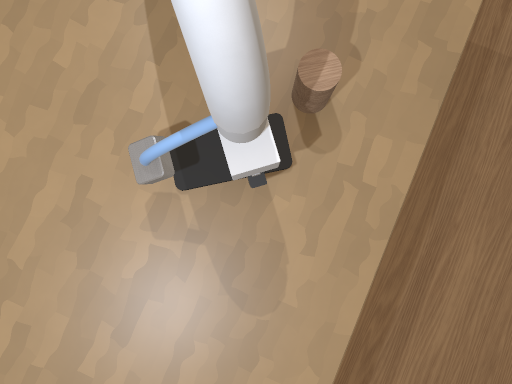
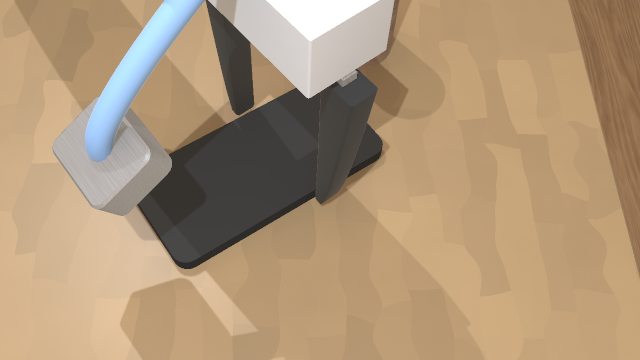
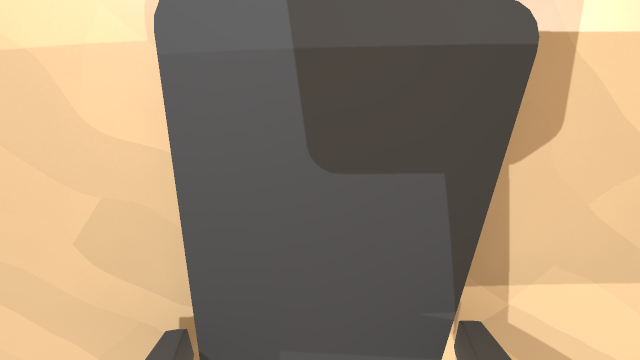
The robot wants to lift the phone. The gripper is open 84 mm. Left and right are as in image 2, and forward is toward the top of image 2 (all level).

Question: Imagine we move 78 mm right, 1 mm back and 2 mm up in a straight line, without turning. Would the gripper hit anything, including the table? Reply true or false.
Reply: true
